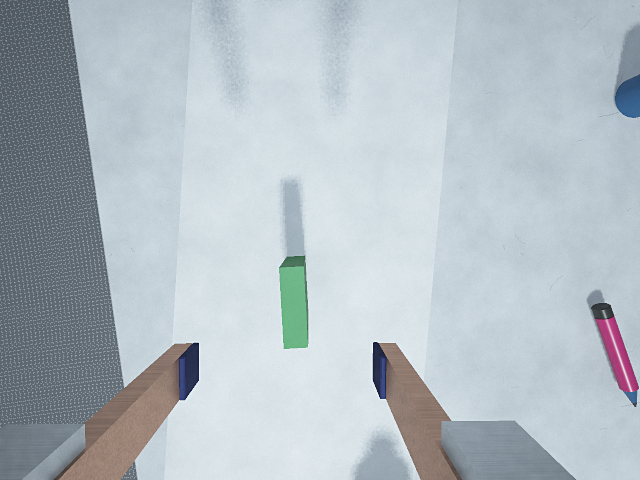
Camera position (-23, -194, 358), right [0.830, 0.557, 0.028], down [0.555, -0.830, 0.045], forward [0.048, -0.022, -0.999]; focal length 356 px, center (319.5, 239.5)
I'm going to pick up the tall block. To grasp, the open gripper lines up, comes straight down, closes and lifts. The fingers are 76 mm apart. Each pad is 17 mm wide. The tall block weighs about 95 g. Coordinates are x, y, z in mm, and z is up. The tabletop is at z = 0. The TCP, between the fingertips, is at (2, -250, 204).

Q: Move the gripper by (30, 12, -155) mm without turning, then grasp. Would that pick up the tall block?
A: No.

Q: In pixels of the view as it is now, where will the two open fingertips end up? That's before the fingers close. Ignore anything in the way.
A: (290, 300) and (376, 300)

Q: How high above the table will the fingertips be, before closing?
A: 48 mm
